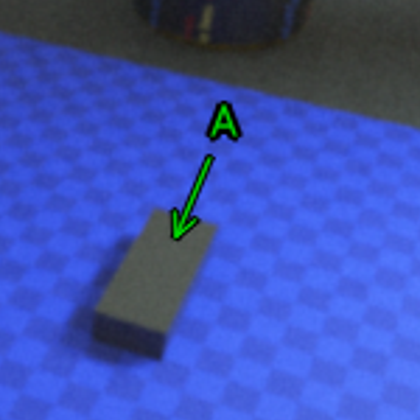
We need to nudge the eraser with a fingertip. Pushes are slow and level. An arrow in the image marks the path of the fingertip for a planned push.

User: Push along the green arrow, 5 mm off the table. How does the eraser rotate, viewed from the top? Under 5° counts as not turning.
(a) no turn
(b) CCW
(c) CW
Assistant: a
